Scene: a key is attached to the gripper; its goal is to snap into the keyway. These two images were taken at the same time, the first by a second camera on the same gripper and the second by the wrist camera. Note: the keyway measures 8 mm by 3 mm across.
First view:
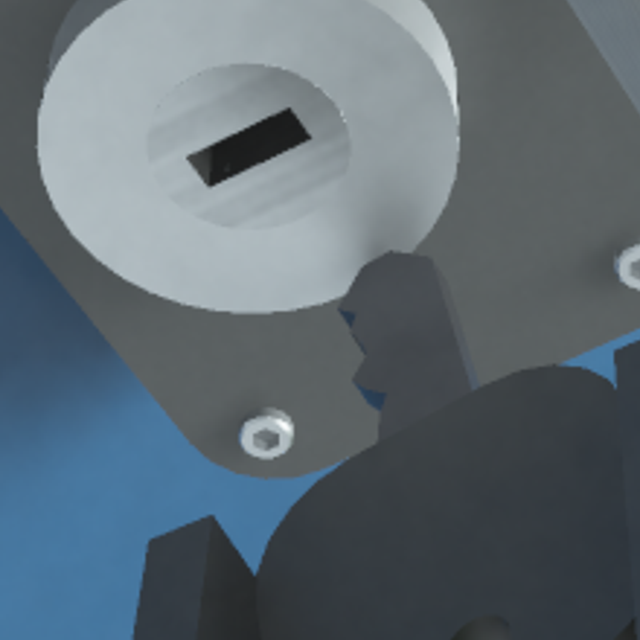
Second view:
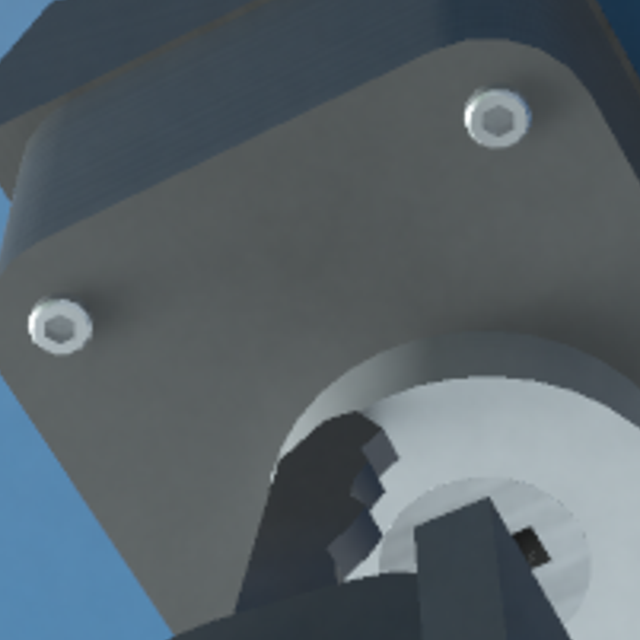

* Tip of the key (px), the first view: [384, 270]
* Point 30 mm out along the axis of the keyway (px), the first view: [225, 467]
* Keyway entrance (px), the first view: [248, 147]
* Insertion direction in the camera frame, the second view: [0.03, -0.38, 0.93]
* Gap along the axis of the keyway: 0.3 mm
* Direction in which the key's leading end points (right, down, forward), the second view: [0.18, -0.44, 0.88]
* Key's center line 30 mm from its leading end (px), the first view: [465, 566]
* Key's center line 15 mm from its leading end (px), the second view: [307, 584]
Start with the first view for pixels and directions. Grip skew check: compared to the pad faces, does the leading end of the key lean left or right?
Left
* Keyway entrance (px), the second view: [484, 567]
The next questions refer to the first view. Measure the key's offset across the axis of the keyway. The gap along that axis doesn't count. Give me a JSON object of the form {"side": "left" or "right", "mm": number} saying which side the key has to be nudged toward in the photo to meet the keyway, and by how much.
{"side": "left", "mm": 9.2}
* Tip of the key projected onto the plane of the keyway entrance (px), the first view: [384, 267]
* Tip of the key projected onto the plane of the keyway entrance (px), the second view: [348, 427]
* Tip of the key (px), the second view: [348, 430]
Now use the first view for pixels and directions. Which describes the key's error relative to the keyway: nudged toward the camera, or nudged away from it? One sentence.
It's nudged away from the camera.
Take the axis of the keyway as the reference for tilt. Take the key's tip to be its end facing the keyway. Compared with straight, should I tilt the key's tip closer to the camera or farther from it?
Closer to the camera.
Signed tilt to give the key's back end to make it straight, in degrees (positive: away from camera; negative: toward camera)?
+5°
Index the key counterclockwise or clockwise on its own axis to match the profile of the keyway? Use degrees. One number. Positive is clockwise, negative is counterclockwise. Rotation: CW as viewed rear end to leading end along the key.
-2
